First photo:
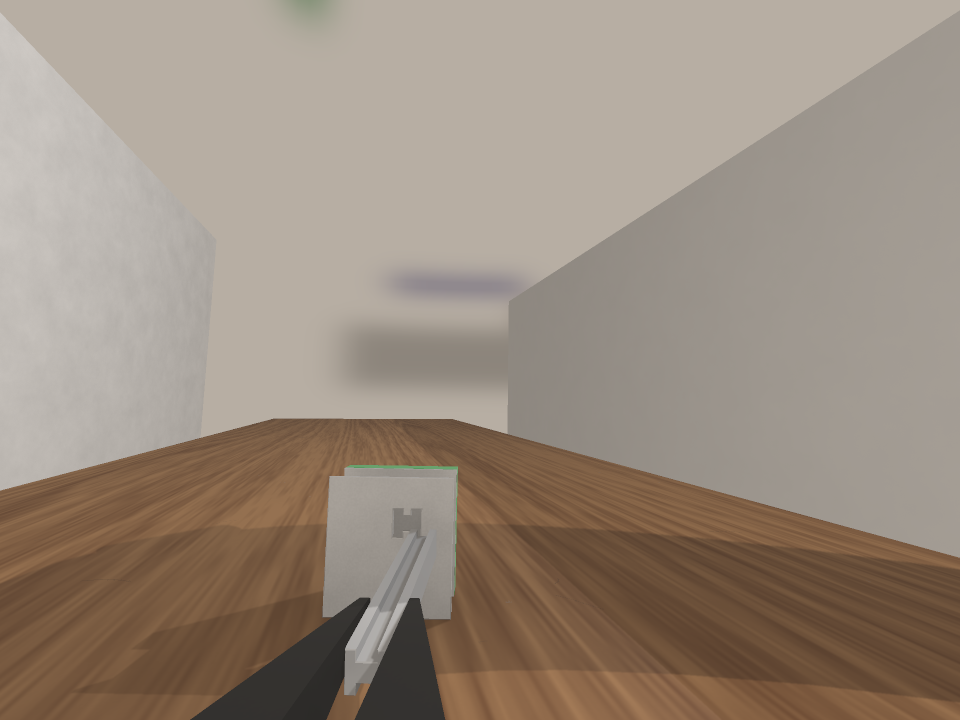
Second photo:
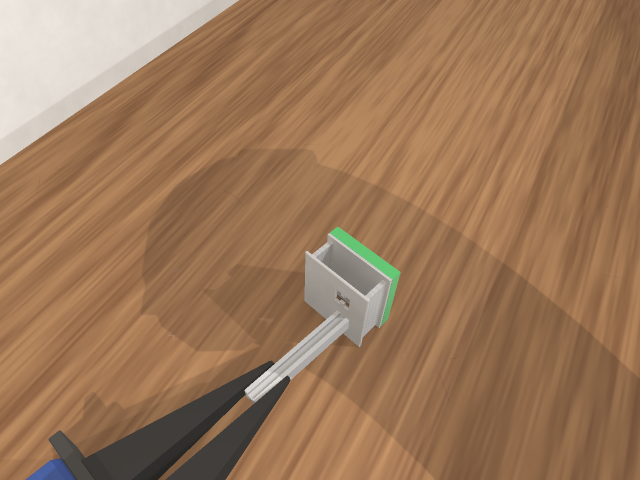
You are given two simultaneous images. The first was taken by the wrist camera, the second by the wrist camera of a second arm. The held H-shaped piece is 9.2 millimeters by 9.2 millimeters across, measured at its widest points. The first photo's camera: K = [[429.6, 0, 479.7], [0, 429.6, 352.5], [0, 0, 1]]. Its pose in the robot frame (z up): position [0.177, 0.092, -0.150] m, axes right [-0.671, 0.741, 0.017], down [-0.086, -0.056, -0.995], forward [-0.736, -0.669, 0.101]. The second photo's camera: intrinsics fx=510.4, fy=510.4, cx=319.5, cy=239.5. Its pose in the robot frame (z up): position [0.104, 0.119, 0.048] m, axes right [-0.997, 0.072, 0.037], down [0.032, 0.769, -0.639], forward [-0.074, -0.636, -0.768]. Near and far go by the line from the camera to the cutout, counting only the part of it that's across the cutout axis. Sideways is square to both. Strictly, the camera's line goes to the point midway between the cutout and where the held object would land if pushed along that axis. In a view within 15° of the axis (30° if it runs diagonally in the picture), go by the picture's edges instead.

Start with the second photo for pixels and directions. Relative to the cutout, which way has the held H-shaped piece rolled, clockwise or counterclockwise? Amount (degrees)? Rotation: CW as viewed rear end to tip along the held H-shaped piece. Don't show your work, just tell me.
Counterclockwise, 1 degree

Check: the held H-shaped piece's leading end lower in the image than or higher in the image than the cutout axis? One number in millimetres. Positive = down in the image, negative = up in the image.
8.5

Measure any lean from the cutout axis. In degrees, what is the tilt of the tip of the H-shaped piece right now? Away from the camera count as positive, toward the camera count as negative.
-4°

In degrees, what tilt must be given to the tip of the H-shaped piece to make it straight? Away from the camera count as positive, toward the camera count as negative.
+4°

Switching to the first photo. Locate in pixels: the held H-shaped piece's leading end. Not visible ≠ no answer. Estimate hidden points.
(423,541)

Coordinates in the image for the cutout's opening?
(406,523)

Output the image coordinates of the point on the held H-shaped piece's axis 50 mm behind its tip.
(388,623)

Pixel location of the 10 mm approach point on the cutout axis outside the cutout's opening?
(401,532)

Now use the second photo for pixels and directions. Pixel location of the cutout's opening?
(342,299)

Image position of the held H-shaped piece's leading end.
(343,318)

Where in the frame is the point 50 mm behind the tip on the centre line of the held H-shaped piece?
(276,377)

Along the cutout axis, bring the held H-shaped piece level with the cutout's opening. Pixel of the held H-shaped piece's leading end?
(351,311)

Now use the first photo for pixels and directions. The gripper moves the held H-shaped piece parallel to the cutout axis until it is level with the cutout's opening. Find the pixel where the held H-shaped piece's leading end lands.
(426,535)

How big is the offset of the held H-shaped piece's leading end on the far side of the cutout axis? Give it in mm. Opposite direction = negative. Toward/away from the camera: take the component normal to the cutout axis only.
0.8
